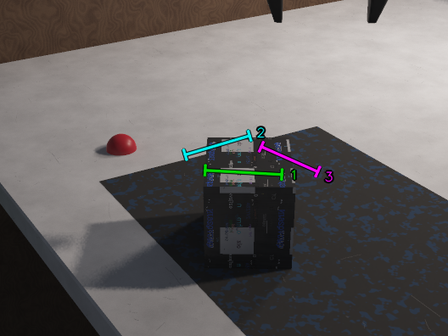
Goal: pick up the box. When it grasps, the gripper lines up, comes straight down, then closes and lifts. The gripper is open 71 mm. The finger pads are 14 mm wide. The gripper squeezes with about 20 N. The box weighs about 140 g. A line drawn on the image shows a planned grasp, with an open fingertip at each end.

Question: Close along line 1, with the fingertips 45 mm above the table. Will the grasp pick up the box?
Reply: No
